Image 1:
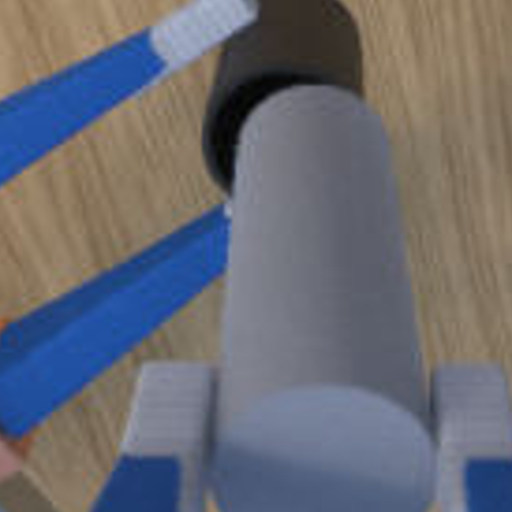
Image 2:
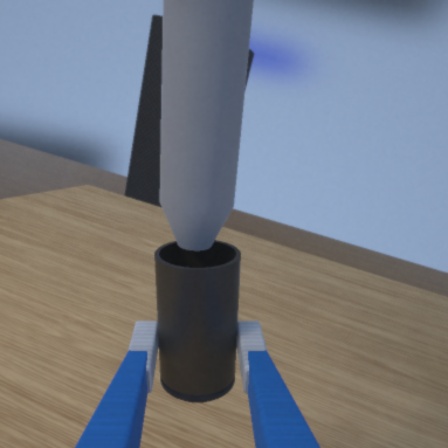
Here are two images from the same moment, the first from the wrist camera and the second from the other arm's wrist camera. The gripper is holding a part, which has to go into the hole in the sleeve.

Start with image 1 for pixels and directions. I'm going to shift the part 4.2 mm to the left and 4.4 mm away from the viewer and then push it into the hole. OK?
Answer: No. Swing the part's rear end 3° toward the viewer, pivoting on its leading end. Then make that move, and guide it straight in.
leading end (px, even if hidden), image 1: (313, 118)
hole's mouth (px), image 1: (284, 142)
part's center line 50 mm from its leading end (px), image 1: (318, 285)
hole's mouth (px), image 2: (197, 252)
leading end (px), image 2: (194, 244)
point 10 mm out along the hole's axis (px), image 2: (197, 220)
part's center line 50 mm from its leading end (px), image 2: (204, 65)
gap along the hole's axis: 0.5 mm
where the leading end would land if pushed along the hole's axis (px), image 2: (194, 245)
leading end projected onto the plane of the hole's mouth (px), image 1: (313, 117)
